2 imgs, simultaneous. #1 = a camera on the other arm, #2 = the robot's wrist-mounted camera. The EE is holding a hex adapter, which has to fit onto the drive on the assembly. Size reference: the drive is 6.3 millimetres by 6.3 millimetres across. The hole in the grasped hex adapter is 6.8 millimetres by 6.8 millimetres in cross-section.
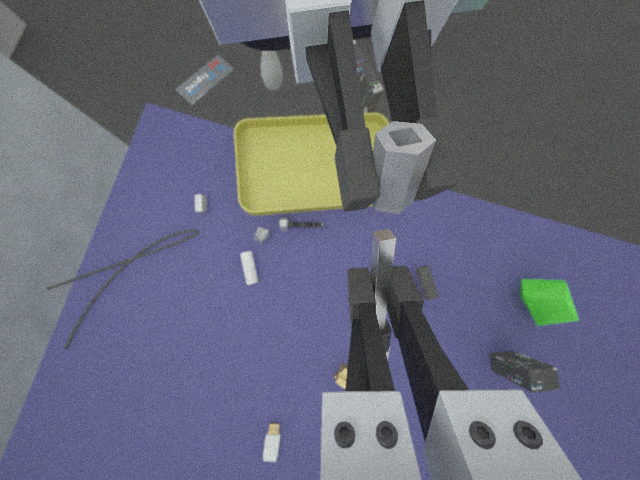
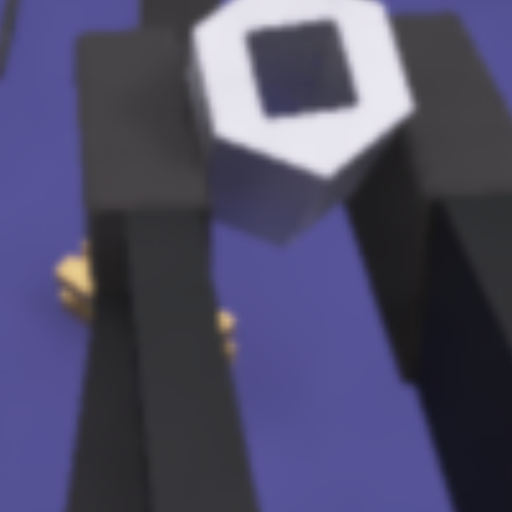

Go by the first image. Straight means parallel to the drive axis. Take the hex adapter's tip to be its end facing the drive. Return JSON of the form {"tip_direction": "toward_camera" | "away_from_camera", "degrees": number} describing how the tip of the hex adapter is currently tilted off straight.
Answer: {"tip_direction": "away_from_camera", "degrees": 21.2}
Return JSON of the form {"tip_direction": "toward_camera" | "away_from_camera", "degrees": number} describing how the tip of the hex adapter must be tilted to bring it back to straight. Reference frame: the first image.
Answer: {"tip_direction": "toward_camera", "degrees": 21.2}
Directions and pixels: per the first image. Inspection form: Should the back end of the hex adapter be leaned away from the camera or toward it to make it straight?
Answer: The back end should be leaned 21.2° away from the camera.
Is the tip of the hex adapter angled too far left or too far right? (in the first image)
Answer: Too far left
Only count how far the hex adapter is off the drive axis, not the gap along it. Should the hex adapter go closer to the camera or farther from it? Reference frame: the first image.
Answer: Closer
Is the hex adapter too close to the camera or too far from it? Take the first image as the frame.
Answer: Too far
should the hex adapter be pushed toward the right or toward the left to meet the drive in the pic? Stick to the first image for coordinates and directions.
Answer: toward the left
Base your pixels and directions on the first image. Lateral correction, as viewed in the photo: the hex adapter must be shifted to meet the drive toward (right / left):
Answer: Left
